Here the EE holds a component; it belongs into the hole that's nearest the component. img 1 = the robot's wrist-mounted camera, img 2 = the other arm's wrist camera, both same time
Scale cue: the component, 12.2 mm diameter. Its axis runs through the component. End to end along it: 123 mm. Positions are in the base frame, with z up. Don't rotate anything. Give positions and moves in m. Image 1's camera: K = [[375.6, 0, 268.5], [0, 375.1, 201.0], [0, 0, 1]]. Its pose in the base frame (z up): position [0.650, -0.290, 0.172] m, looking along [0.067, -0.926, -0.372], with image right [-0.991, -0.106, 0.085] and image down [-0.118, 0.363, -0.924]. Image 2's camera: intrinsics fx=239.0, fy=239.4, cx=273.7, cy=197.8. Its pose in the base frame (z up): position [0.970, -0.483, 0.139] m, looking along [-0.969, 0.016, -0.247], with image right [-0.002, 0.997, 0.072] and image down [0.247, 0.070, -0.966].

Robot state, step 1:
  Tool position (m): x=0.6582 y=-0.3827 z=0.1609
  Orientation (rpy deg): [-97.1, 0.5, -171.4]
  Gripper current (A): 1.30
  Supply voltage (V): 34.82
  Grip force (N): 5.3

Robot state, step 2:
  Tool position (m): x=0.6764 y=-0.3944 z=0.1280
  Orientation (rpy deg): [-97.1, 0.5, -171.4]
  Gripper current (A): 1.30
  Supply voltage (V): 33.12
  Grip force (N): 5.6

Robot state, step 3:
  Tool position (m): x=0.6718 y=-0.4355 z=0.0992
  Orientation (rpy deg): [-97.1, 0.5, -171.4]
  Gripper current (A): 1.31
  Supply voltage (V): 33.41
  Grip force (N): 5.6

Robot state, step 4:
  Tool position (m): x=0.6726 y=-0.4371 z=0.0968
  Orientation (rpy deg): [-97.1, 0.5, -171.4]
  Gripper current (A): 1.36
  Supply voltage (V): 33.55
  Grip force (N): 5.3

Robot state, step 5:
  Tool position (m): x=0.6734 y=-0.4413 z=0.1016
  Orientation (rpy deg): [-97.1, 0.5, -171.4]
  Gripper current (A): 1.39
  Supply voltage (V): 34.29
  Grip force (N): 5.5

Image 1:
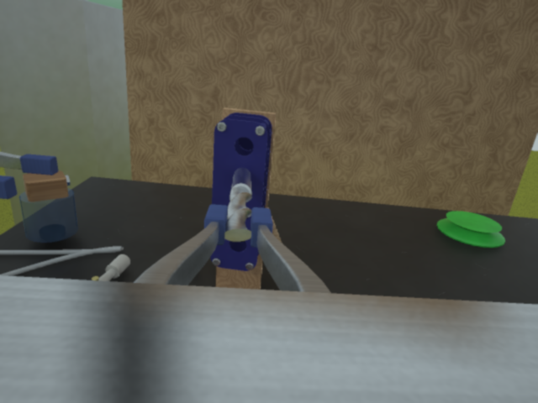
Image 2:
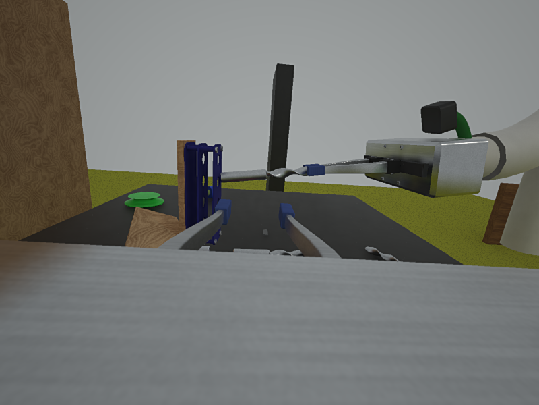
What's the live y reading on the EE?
-0.4413 m
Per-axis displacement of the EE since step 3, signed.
x=0.0016 y=-0.0058 z=0.0024
